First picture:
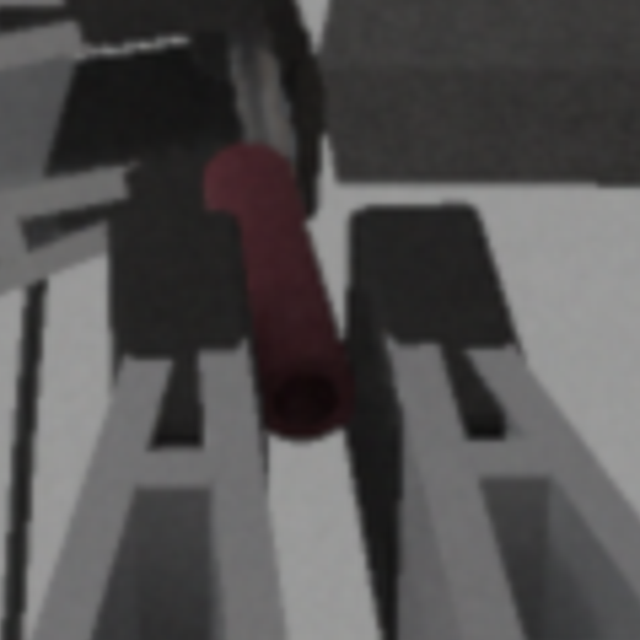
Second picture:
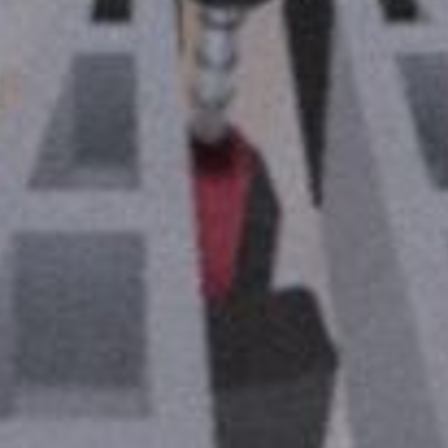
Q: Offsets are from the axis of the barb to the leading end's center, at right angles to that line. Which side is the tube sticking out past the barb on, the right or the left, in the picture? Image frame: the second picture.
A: right
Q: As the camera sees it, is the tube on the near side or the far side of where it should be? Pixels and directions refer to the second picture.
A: the near side
